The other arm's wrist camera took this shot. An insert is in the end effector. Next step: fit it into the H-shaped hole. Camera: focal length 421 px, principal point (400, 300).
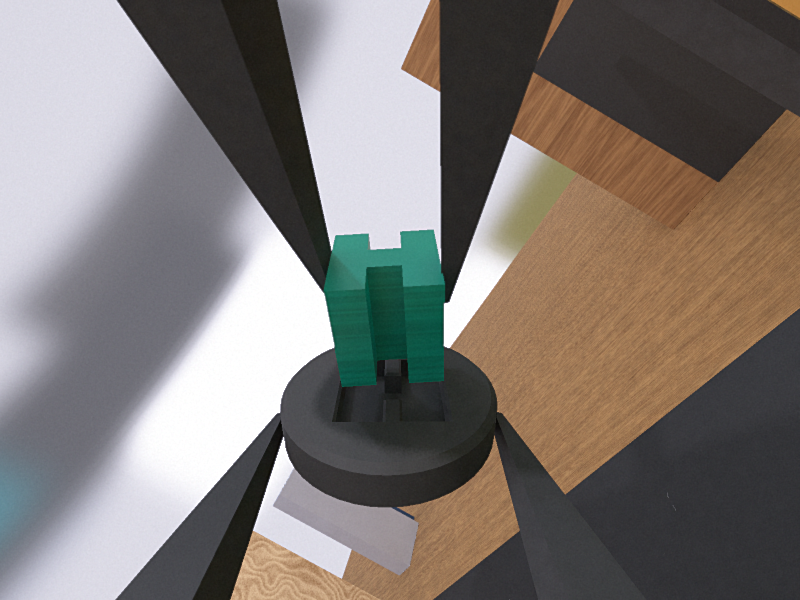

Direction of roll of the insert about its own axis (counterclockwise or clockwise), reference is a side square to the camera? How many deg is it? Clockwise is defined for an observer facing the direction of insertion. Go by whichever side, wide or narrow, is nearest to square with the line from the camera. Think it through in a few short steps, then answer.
Across its leading end, its midline runs from (345, 351) to (438, 346)
Square to the camera, that would run from (345, 353) to (438, 345)
So it's rolled about 3° clockwise
So: Clockwise, 3 degrees

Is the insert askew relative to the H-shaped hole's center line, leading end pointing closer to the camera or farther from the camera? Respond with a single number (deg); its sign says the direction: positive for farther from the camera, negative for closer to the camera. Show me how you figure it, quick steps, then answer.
If it were straight, the insert would be seen about 59° from end-on
It's seen about 47° from end-on
Its back end leans 59 - 47 = 12° closer to the camera, so its leading end points farther from the camera
So: +12

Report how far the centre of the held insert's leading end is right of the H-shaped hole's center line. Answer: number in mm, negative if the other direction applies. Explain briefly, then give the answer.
Leading end at (392, 349), H-shaped hole at (392, 385)
Gap along the axis ≈ 14.6 mm
Pushed straight in, it lands at (392, 381)
Its miss has a component of 0.3 px left
Scale that way ≈ 2.6 px/mm
Offset = 0.3 / 2.6 = 0.1 mm
So: -0.1

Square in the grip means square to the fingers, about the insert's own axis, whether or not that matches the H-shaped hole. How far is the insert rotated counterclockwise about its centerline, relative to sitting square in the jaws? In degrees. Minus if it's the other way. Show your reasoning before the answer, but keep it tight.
Across its leading end, its midline runs from (345, 351) to (438, 346)
Square in the fingers, that would run from (347, 346) to (438, 351)
So it's rolled about 10° counterclockwise
So: +10

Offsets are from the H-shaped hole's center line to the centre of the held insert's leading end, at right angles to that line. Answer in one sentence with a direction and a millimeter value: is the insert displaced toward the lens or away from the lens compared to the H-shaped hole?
It is displaced 2.5 mm away from the lens.

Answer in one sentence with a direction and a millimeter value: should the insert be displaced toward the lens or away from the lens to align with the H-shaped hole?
It should be displaced 2.5 mm toward the lens.

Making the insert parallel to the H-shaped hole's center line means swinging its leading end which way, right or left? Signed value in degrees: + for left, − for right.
+3

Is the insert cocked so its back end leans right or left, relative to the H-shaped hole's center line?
Left
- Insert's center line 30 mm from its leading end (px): (386, 282)
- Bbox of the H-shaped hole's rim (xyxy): [335, 357, 448, 420]
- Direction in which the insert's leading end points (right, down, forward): [0.05, 0.81, 0.59]
